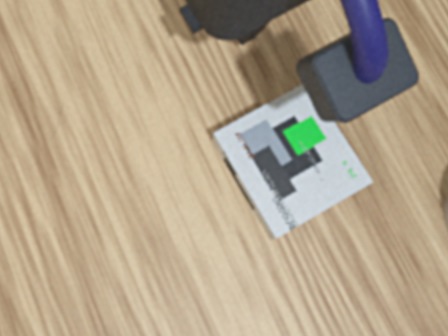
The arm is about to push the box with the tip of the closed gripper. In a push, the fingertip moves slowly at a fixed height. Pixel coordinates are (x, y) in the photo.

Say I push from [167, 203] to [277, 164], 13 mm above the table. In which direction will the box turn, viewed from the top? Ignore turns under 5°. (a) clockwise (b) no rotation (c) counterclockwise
b
